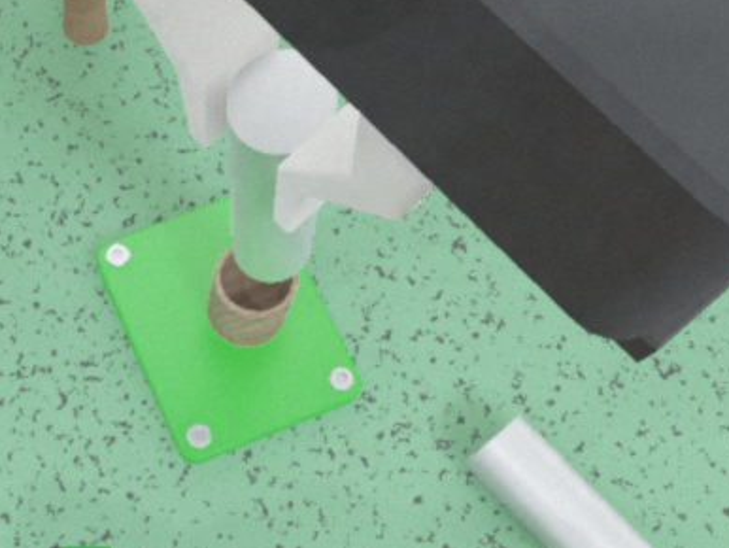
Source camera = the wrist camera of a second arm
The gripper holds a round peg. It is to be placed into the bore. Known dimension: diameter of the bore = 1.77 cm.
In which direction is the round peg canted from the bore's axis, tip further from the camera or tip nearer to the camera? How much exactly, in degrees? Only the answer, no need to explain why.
further, 10°

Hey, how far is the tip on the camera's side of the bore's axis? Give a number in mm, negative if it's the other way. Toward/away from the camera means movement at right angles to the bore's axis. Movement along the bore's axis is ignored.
+0.3

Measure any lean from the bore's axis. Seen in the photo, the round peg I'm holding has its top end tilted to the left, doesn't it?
Yes

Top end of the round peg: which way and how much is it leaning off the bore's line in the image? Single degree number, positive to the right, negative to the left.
-5°
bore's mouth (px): [256, 277]
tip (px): [271, 244]
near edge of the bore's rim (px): [246, 309]
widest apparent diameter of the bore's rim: 73 px
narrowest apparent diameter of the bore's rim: 66 px
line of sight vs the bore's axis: 27°
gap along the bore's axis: 17.8 mm
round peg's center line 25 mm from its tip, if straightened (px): [290, 183]
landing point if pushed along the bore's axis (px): [260, 279]
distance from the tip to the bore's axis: 1.1 mm
